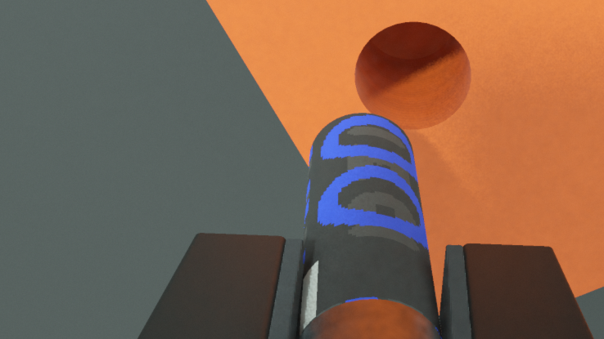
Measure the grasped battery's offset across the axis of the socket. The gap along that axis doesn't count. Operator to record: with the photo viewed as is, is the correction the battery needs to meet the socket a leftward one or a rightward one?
Rightward
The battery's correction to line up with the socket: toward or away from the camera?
Toward
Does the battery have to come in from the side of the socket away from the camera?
Yes
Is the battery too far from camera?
Yes
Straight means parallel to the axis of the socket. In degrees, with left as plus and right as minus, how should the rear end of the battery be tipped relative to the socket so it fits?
+3°
